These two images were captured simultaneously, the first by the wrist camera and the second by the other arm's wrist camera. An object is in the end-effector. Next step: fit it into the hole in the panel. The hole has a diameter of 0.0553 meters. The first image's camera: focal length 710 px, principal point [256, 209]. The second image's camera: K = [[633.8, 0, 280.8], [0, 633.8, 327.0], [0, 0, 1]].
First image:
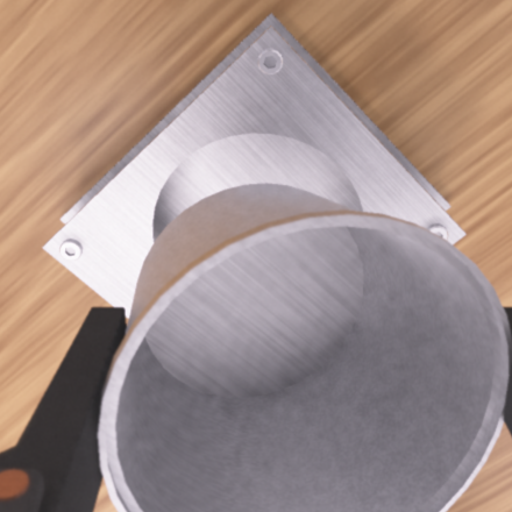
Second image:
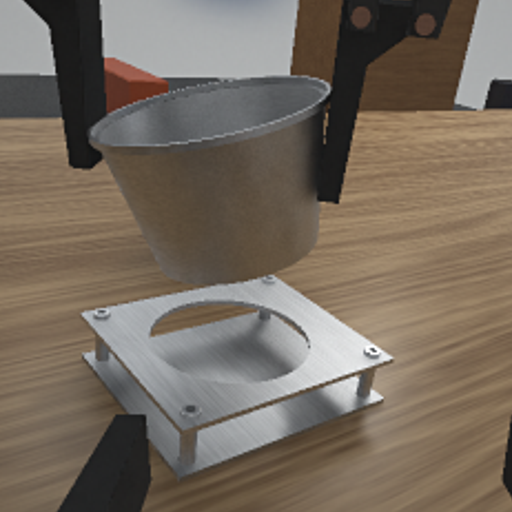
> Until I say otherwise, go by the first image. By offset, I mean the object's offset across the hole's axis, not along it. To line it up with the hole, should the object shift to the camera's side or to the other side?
the other side
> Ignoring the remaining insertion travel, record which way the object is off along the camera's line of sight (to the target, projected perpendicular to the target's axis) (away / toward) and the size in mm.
Toward, 3 mm
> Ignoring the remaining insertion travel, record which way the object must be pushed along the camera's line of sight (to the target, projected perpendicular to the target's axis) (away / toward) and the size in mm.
Away, 3 mm
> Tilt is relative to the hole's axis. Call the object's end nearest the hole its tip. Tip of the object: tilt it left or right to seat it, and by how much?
Right by 15°
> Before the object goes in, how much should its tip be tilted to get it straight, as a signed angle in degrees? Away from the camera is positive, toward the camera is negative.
-5°
